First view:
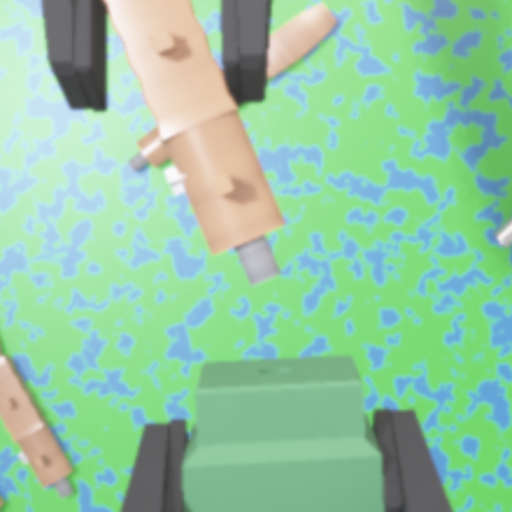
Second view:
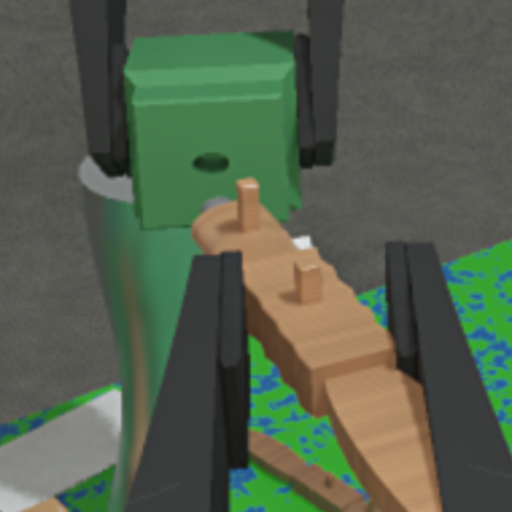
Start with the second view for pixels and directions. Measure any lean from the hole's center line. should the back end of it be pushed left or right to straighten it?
left
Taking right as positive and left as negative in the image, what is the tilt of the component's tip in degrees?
-21°
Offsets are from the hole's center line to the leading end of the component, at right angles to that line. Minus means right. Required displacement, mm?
1.1 mm
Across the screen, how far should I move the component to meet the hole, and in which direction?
1.1 mm to the left
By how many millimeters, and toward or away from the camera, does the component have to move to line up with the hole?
1.2 mm toward the camera.
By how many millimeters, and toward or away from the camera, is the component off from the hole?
1.2 mm away from the camera.
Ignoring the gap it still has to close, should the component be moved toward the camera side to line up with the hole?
Yes
